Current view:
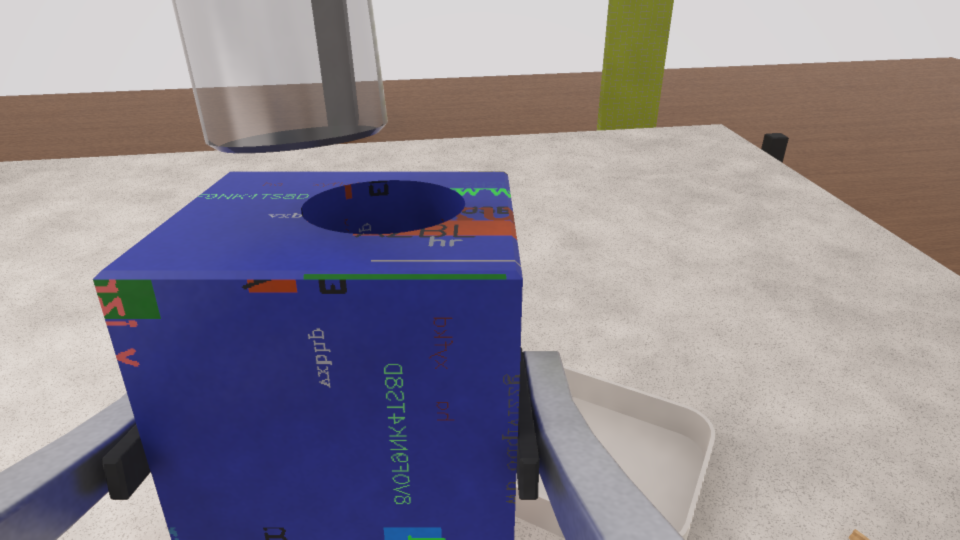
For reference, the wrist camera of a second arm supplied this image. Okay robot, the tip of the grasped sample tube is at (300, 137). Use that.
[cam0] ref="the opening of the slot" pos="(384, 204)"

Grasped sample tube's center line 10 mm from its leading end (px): (286, 58)
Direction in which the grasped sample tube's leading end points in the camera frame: [0.08, 0.93, 0.36]
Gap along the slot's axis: 11.0 mm
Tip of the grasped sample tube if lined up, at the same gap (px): (379, 129)
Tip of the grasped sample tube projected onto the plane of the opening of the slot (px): (310, 216)

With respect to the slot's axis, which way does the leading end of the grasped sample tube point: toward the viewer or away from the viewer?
Toward

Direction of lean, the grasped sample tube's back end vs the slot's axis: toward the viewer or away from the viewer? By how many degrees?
Away, 5°

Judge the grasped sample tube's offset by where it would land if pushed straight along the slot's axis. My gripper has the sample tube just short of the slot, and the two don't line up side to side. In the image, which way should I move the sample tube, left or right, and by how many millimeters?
Right, 10.5 mm

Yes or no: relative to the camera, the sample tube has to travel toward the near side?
No

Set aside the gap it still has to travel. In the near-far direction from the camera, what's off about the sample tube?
It's too near the camera.

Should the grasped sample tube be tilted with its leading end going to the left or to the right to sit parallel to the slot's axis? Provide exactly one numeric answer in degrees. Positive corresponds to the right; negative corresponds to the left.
-3

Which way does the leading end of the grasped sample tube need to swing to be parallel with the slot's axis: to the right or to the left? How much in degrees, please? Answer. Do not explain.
Left, 3°
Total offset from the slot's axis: 10.9 mm
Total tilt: 6°
